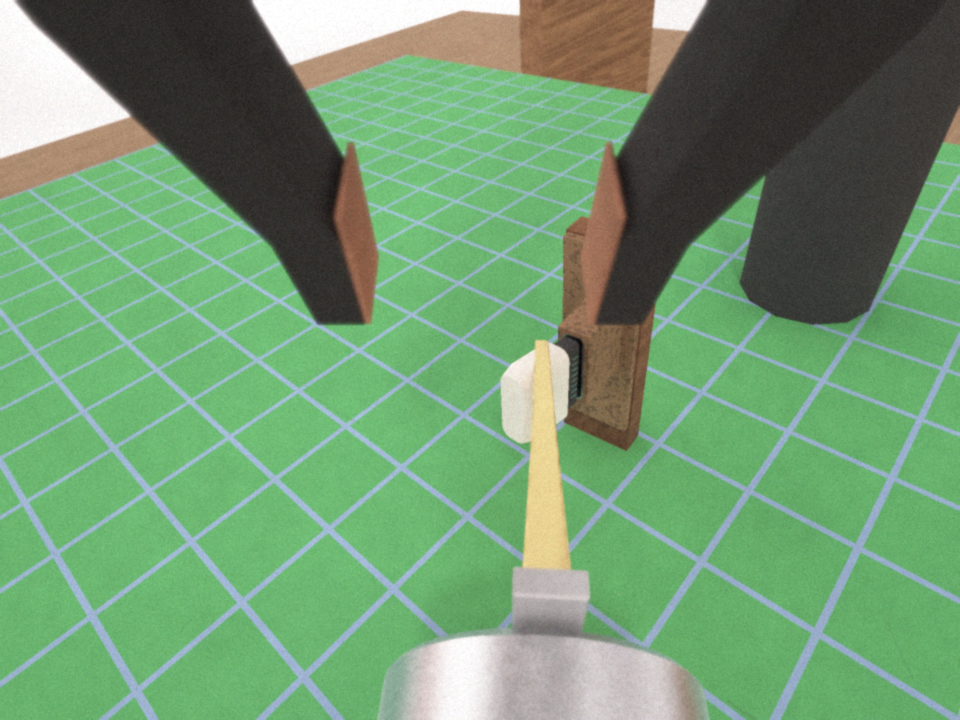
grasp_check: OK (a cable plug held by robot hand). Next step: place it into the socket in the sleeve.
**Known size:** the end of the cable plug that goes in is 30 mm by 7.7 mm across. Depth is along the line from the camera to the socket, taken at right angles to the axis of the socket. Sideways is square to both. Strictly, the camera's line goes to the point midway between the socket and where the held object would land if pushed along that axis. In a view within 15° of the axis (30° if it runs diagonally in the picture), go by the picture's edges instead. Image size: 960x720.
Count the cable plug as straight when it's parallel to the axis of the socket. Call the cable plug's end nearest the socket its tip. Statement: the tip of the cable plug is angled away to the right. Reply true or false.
true
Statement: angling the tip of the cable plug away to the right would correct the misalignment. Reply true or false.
false
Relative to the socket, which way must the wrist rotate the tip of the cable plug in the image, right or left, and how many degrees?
Left, 10 degrees
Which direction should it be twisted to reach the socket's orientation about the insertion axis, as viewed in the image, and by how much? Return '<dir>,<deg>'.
clockwise,3
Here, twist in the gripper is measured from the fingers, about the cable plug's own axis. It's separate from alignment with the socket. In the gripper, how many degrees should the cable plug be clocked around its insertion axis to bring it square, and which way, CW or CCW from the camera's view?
8° CW
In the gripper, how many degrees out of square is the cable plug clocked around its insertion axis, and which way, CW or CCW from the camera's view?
8° CCW
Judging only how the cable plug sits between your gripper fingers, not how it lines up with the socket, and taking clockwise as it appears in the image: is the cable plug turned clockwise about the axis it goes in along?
No
